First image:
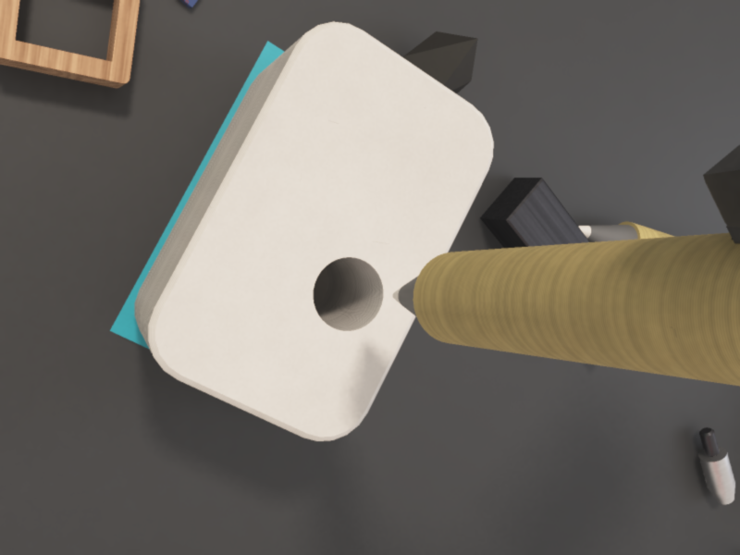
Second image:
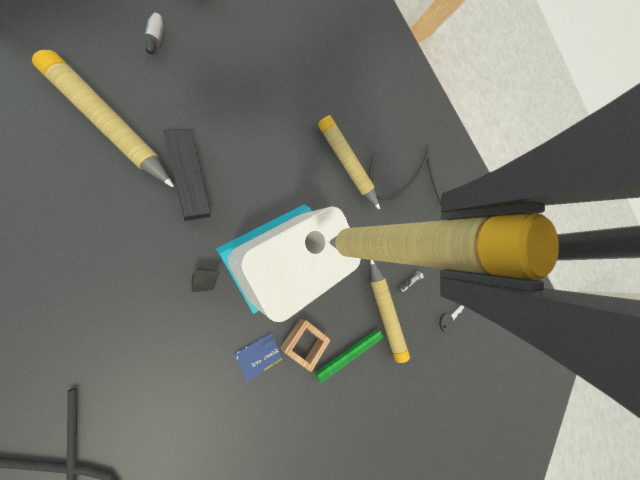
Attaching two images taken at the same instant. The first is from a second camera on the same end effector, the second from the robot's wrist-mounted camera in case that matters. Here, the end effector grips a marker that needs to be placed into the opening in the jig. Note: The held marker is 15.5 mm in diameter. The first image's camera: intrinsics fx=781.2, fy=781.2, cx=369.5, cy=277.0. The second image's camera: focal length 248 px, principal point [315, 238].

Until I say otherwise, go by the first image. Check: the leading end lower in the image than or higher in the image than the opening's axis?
higher
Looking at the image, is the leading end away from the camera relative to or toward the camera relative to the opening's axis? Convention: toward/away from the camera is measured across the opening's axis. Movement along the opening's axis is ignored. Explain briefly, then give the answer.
The first image: leading end at [396, 295], opening at [348, 294]
The second image: leading end at [329, 242], opening at [315, 242]
Let g be the gap along the axis, d the offset away from the first image's camera, and s the offset downward in the first image
s ≈ -2.0 mm
In the first image it looks 9.1 mm out along the axis: 0.33 g + 0.95 d + 0.02 s = 9.1
In the second image it looks 8.6 mm out along the axis: 0.48 g - 0.58 d + 0.66 s = 8.6
Solving: g = 22.7 mm, d = 1.7 mm
So: away
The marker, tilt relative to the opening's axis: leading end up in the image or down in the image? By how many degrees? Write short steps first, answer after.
Leading end at [396, 295]
50 mm back along its center line: [553, 301]
If it were straight, that would be at [532, 325]
The difference has a component of 28.6 px up in the image
At about 7.3 px/mm, that's 28.6 / 7.3 = 3.9 mm
Its tail end leans asin(3.9 / 50) = 4° that way, so its leading end points down in the image
So: down, 4°
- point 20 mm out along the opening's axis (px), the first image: [380, 302]
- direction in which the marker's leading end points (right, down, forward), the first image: [-0.40, 0.00, 0.92]
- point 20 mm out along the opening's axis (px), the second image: [330, 242]
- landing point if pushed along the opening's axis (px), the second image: [312, 242]
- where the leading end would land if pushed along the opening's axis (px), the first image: [358, 287]
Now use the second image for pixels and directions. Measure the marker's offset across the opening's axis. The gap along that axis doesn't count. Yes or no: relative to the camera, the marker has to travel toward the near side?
No
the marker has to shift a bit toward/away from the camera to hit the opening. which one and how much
away, 2.7 mm
